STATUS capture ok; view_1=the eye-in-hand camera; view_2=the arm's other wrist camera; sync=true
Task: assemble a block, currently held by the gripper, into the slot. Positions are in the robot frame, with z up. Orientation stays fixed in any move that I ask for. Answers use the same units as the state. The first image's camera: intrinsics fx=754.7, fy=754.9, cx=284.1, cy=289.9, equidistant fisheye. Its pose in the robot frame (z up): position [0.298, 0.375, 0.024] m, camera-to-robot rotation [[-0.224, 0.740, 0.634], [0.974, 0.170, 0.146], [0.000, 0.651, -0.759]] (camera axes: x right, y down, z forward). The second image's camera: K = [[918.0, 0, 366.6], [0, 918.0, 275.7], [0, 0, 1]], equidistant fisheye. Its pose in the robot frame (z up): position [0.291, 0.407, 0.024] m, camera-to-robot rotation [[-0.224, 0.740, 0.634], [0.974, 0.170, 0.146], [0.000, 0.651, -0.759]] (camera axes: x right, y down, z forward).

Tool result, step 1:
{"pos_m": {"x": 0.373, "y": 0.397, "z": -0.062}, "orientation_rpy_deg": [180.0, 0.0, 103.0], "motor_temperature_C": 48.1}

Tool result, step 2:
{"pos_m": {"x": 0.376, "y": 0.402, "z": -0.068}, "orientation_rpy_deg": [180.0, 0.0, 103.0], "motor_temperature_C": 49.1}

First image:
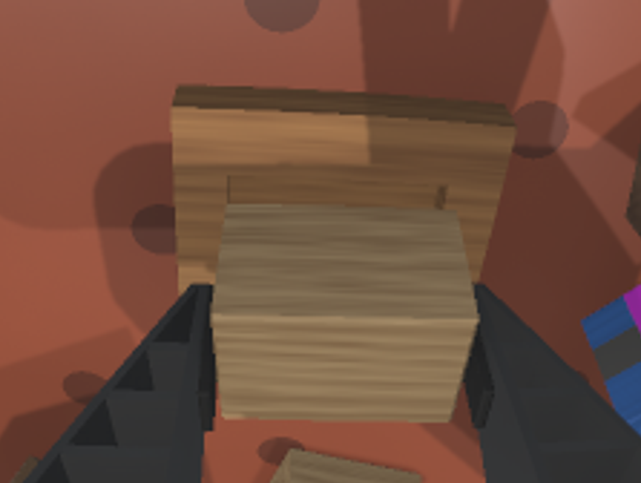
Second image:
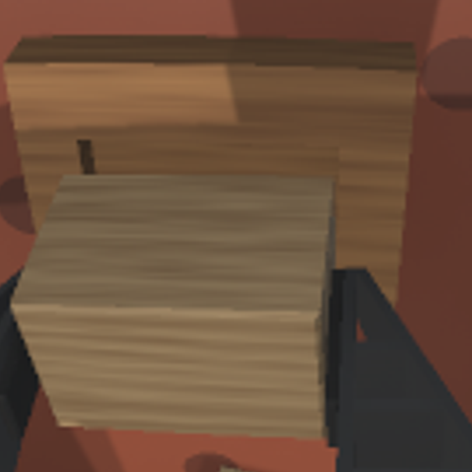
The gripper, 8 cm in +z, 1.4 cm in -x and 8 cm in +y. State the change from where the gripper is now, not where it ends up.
{"x": -0.014, "y": 0.080, "z": 0.080}
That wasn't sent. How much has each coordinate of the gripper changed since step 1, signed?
{"x": 0.003, "y": 0.005, "z": -0.006}
